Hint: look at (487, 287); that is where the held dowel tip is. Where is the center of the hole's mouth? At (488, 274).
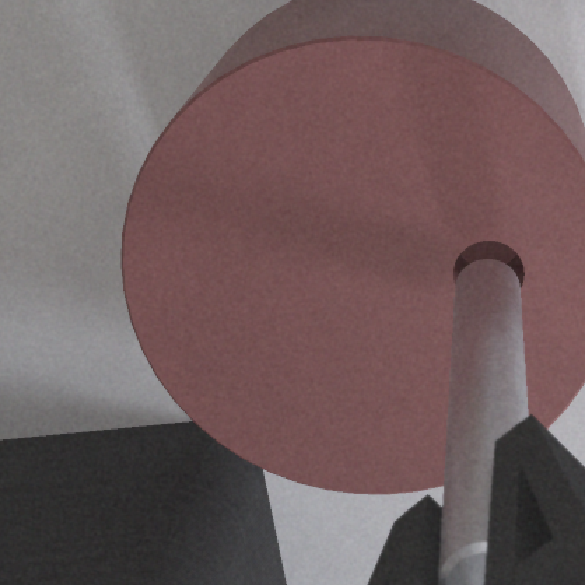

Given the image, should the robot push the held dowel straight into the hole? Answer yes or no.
Yes. It's lined up and straight, so guide it straight in.
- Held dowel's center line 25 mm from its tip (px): (487, 362)
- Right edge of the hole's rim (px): (524, 273)
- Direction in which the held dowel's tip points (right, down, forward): [0.00, -0.41, 0.91]
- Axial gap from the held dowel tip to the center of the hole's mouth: 5 mm
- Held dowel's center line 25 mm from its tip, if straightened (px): (488, 363)
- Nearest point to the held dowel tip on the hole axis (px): (489, 286)
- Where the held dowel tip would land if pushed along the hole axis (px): (487, 275)
